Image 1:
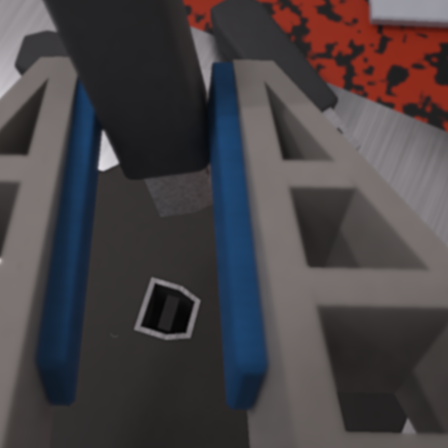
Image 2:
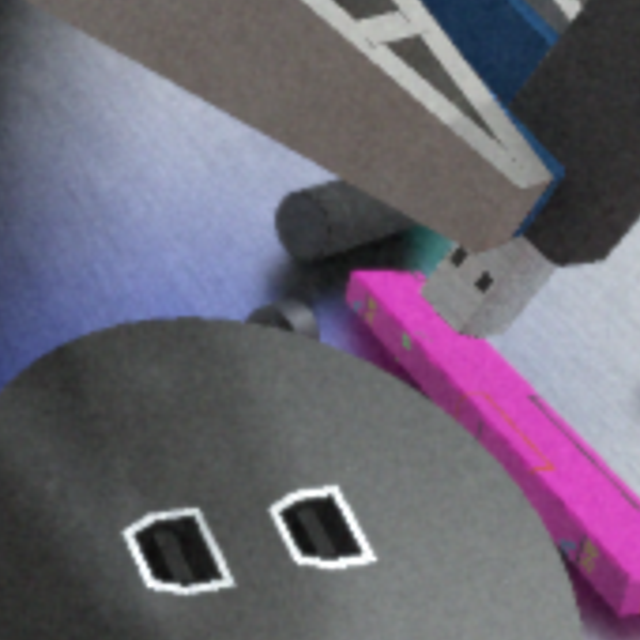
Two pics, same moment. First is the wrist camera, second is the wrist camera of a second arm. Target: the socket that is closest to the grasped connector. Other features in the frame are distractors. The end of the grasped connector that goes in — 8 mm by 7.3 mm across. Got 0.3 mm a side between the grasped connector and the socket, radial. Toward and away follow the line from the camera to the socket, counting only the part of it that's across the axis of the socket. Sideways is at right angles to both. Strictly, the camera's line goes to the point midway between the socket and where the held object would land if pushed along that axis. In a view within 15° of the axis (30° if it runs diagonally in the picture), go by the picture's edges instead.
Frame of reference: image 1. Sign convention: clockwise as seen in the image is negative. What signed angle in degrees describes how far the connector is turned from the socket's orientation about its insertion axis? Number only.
16
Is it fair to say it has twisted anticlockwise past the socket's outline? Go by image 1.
Yes
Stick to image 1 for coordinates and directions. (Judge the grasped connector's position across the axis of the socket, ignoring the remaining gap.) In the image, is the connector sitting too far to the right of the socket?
Yes
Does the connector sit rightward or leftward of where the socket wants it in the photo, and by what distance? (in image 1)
Rightward, 0.6 mm
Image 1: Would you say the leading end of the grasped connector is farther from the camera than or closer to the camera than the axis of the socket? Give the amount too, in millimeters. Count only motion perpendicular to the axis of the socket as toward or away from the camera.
0.7 mm farther
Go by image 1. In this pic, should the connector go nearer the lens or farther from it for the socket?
Nearer
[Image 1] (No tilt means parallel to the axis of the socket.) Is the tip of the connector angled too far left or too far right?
Too far right
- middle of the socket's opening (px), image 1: x=169, y=310
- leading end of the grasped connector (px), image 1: x=187, y=189
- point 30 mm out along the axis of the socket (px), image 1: x=179, y=219
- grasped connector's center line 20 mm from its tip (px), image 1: x=151, y=86
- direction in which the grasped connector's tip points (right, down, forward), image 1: [0.25, 0.66, 0.71]
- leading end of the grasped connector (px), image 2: x=455, y=310
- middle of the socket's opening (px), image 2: x=319, y=529
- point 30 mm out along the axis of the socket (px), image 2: x=429, y=348
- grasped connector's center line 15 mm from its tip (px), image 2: x=550, y=192
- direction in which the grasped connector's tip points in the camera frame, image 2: [-0.52, 0.70, 0.49]
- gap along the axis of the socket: 36.4 mm
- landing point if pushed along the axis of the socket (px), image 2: x=318, y=535
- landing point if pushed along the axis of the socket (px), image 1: x=172, y=307
